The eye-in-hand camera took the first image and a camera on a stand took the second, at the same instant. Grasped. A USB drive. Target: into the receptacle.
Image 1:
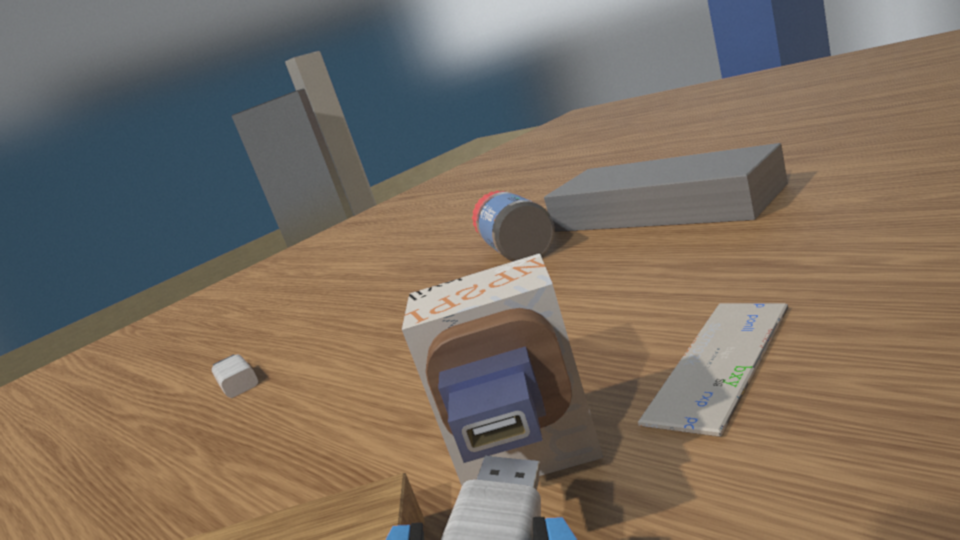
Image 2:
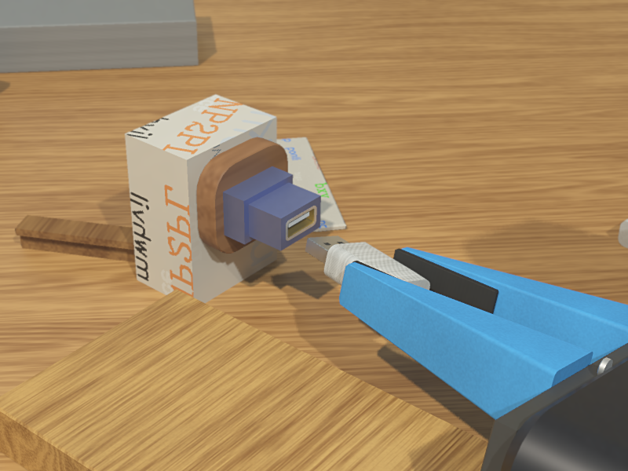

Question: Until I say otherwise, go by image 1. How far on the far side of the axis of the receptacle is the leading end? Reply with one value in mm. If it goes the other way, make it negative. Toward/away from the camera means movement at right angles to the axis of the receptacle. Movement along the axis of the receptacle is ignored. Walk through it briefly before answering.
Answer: Image 1: leading end at [512, 466], receptacle at [495, 431]
Image 2: leading end at [321, 243], receptacle at [301, 222]
Let g be the gap along the axis, d the offset away from image 1's camera, and s the offset to the right in image 1
s ≈ 2.7 mm
In image 1 it looks 7.7 mm out along the axis: 0.53 g + 0.85 d - 0.01 s = 7.7
In image 2 it looks 8.0 mm out along the axis: 0.83 g + 0.24 d + 0.5 s = 8.0
Solving: g = 6.6 mm, d = 5.0 mm
Answer: 5.0
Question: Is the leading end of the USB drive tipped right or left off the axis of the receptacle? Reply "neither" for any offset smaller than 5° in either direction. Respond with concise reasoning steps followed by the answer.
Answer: Leading end at [512, 466]
20 mm back along its center line: [493, 530]
If it were straight, that would be at [520, 530]
The difference has a component of 26.9 px left
At about 5.34 px/mm, that's 26.9 / 5.34 = 5.0 mm
Its back end leans asin(5.0 / 20) = 14° that way, so its leading end points right
Answer: right
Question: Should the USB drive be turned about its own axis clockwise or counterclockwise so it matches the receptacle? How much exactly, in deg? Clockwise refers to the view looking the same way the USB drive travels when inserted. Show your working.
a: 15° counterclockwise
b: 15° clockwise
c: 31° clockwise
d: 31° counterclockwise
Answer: Across its leading end, its midline runs from [485, 463] to [539, 469]
Matched to the receptacle, that would run from [486, 469] to [538, 462]
So it's rolled about 15° clockwise
Answer: a
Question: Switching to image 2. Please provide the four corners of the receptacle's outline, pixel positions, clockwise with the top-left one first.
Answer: [287, 223], [314, 207], [314, 222], [287, 238]
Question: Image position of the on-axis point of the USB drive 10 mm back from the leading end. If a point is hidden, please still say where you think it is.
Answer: [341, 255]
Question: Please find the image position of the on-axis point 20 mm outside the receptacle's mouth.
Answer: [353, 245]
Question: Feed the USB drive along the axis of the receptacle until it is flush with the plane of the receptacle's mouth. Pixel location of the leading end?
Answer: [304, 235]
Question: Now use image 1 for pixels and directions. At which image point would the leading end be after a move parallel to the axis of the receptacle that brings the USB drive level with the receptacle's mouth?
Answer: [509, 449]
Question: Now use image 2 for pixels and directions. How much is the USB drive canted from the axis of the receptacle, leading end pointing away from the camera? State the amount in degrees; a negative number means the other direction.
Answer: 13
